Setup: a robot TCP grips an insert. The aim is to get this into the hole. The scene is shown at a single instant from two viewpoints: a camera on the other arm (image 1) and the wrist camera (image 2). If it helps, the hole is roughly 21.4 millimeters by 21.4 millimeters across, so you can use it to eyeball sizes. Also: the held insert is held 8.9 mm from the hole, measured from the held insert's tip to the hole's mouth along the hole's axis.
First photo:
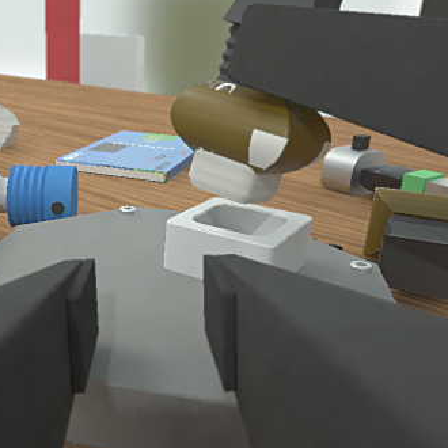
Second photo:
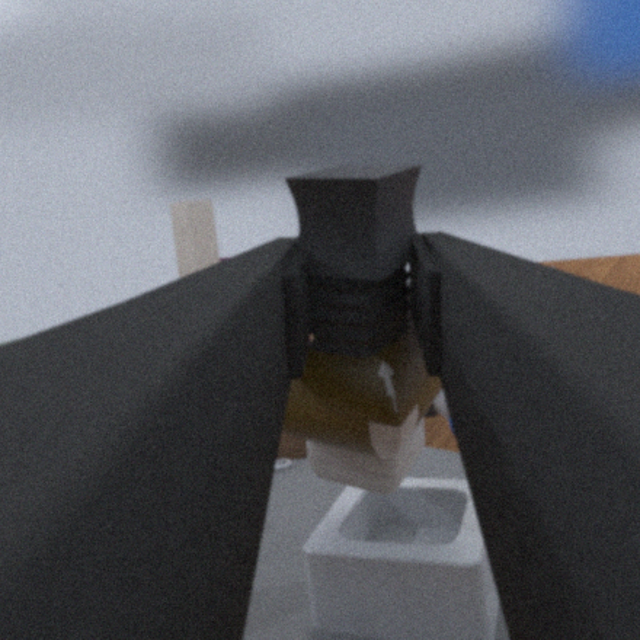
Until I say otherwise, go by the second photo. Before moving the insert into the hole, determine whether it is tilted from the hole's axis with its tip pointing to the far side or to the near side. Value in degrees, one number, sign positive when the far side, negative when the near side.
10

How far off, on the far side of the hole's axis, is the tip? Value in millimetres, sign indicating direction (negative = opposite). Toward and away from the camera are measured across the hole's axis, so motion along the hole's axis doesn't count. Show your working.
The second photo: tip at (367, 463), hole at (405, 512)
The first photo: tip at (230, 192), hole at (240, 218)
Let g be the gap along the axis, d the offset away from the second photo's camera, and s the offset to the right in the second photo
s ≈ -6.0 mm
In the second photo it looks 9.2 mm out along the axis: 0.9 g + 0.43 d + 0.01 s = 9.2
In the first photo it looks -3.5 mm across the axis (right is positive): -1.0 d + 0.07 s = -3.5
Solving: g = 8.8 mm, d = 3.1 mm
=> 3.1

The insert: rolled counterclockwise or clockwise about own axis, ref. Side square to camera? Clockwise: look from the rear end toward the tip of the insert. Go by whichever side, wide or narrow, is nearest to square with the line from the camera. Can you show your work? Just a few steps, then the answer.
Across its tip, its midline runs from (330, 454) to (408, 473)
Square to the camera, that would run from (326, 463) to (410, 463)
So it's rolled about 24° clockwise
=> clockwise

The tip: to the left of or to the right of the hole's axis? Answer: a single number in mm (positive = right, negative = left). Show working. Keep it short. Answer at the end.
Tip at (367, 463), hole at (405, 512)
Gap along the axis ≈ 8.9 mm
Pushed straight in, it lands at (373, 508)
Its miss has a component of 31.1 px left
Scale that way ≈ 5.16 px/mm
Offset = 31.1 / 5.16 = 6.0 mm
=> -6.0

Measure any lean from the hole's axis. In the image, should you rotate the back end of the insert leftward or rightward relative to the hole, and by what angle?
Leftward, 5°

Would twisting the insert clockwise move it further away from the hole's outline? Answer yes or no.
Yes

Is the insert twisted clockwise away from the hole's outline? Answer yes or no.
Yes

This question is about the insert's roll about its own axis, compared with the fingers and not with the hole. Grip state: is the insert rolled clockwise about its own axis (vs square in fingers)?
yes
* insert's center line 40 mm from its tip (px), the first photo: (277, 37)
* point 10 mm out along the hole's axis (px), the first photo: (244, 184)
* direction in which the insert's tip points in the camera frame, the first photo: [-0.22, 0.92, 0.33]
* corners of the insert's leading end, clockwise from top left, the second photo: (347, 435), (421, 451), (392, 497), (311, 476)
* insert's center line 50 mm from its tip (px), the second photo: (358, 213)
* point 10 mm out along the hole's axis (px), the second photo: (398, 460)
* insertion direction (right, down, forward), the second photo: [0.13, 0.99, -0.01]
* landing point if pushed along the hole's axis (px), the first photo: (226, 223)

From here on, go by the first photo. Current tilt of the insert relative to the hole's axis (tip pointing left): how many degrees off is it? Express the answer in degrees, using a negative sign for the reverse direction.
11

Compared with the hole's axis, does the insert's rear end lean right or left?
right
